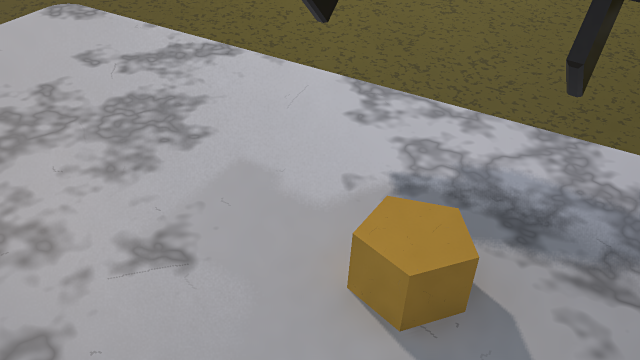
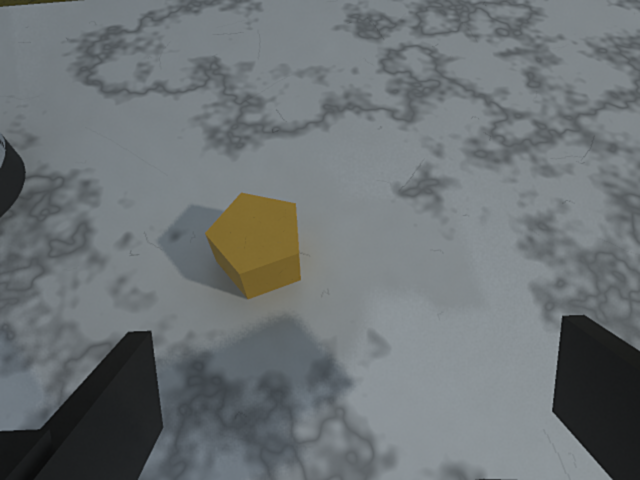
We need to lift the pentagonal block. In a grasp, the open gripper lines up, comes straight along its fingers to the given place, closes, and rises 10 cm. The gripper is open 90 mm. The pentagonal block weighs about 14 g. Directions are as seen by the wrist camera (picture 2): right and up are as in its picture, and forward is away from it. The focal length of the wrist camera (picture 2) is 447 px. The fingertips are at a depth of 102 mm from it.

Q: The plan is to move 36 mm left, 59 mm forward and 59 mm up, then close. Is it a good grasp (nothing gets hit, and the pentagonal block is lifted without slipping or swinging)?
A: No.

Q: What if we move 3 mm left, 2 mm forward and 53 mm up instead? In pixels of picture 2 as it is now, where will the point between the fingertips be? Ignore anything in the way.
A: [345, 139]

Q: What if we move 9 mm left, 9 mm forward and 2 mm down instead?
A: [318, 367]

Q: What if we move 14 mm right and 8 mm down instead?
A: [418, 402]

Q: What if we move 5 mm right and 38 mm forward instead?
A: [364, 333]
